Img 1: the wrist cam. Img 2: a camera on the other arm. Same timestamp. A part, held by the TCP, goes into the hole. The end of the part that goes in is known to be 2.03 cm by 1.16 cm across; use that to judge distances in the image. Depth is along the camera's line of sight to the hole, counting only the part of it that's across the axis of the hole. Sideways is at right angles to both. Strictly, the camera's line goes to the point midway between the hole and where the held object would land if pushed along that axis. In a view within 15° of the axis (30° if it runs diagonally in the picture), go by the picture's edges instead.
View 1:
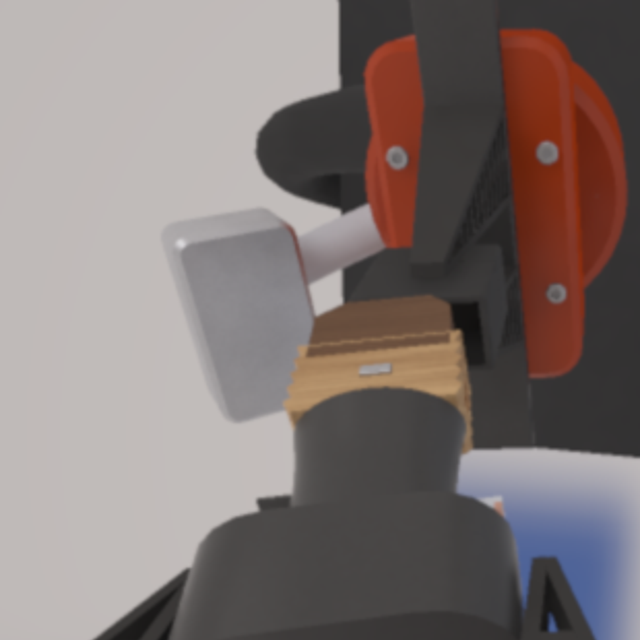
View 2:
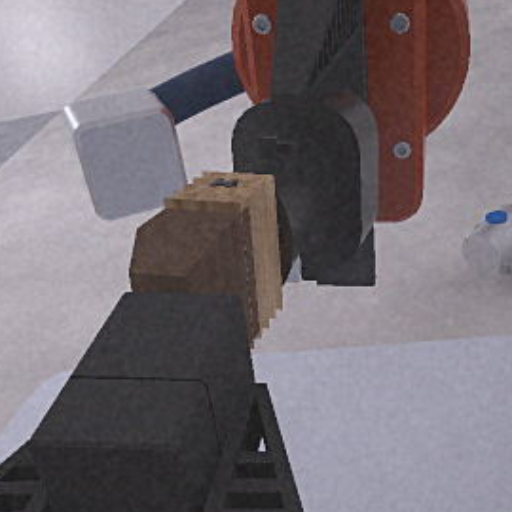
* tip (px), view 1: [391, 319]
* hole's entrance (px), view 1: [422, 335]
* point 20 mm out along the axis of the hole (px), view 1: [398, 392]
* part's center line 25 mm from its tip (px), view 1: [383, 412]
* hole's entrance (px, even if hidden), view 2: [197, 367]
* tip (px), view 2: [163, 322]
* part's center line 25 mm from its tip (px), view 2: [236, 249]
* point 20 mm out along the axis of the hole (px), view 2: [235, 280]
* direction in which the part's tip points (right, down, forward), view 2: [-0.20, 0.42, -0.89]
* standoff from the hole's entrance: 5 mm
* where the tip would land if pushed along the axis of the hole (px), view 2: [151, 345]
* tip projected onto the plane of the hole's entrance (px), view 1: [397, 308]
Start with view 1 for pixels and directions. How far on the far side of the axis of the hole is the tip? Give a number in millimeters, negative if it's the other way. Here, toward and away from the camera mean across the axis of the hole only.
-3
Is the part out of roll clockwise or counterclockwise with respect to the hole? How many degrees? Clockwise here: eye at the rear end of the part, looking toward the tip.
0.0 degrees
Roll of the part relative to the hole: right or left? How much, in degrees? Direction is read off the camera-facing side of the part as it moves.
0.0 degrees
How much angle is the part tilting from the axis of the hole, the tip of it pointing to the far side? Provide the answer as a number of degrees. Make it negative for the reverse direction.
-2.2
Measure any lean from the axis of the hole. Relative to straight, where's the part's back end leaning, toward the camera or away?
It's leaning away from the camera.
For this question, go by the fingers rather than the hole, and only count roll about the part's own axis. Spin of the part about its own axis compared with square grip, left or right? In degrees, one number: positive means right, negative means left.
0.5
